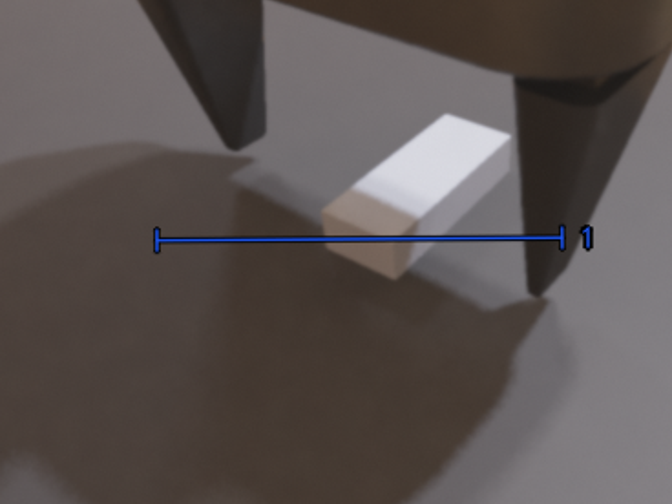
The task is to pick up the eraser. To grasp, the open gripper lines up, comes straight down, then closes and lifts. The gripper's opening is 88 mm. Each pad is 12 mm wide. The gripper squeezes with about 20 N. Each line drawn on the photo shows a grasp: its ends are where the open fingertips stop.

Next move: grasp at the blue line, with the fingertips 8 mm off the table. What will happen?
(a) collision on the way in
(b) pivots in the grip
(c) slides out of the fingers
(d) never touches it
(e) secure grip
c
